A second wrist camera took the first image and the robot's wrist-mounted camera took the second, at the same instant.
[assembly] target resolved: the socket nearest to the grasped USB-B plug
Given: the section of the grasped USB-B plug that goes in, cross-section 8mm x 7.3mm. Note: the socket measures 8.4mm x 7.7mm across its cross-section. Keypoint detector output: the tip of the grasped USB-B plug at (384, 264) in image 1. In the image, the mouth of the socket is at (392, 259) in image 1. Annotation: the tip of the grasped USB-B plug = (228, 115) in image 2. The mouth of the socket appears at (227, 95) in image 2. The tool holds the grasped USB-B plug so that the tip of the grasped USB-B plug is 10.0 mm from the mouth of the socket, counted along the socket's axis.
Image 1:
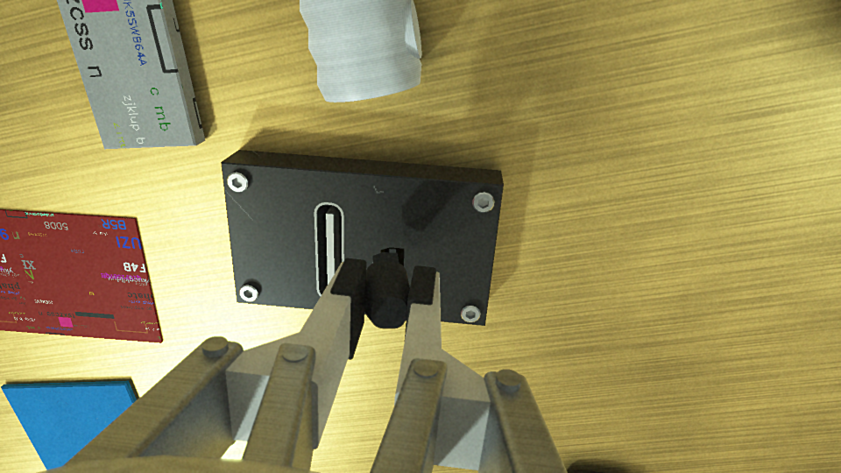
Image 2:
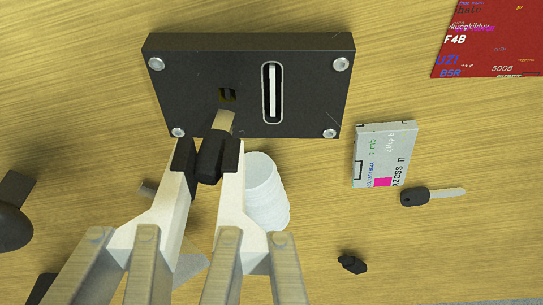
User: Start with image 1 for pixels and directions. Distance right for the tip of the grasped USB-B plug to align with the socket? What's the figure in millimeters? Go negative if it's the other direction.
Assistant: 1.8
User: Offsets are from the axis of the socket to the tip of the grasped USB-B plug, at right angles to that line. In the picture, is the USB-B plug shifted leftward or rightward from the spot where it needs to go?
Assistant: It's shifted leftward.
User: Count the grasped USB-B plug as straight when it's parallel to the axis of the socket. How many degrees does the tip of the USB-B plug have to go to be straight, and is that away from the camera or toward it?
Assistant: 9.4°, toward the camera
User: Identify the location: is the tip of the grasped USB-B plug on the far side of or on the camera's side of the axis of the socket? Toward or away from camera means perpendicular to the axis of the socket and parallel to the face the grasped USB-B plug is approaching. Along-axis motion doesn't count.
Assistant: camera's side
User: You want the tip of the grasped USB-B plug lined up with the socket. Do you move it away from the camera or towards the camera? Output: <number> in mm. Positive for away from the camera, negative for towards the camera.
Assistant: 2.9
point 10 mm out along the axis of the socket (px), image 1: (387, 274)
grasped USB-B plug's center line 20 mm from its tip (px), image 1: (386, 291)
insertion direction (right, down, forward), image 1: [0.08, -0.42, 0.90]
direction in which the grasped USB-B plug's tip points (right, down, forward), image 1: [-0.10, -0.31, 0.94]
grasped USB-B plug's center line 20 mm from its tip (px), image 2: (214, 152)
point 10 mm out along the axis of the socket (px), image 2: (224, 109)
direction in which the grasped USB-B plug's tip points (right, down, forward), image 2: [0.20, -0.81, 0.55]
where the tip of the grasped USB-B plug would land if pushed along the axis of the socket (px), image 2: (230, 100)
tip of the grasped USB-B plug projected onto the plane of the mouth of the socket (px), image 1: (388, 249)
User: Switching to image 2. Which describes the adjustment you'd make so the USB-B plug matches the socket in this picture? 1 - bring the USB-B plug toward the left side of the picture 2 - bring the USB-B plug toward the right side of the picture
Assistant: 1
